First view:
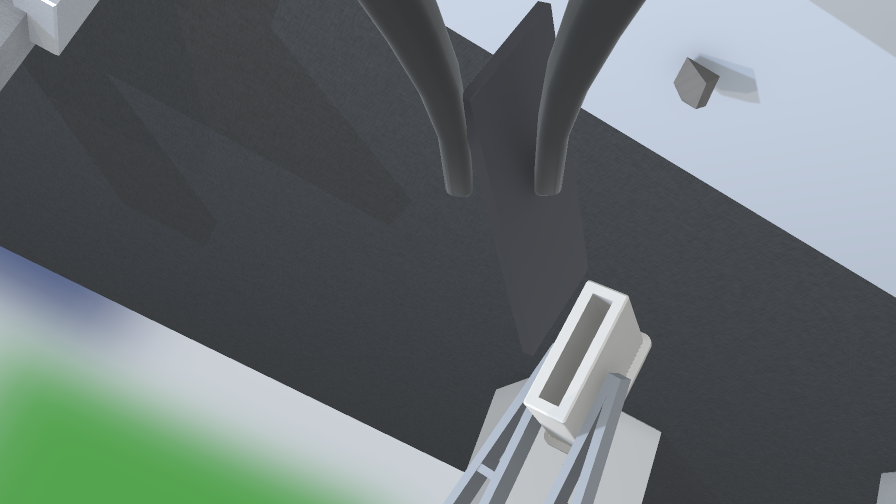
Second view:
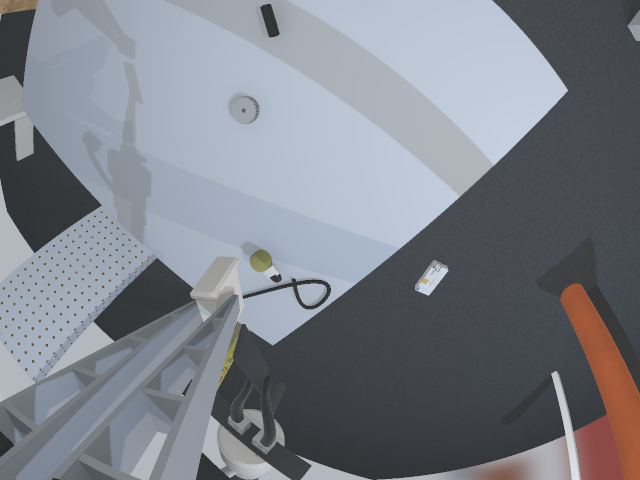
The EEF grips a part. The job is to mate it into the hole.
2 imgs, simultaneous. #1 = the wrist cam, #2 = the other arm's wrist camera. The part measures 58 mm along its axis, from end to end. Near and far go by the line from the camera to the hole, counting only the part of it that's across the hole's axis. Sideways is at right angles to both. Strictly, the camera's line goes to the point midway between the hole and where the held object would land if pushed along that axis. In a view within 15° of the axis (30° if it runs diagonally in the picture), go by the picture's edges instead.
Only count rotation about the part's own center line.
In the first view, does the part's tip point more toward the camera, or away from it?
Away

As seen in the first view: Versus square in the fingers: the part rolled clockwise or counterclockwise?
Clockwise

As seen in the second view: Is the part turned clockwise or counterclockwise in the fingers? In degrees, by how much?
31° counterclockwise
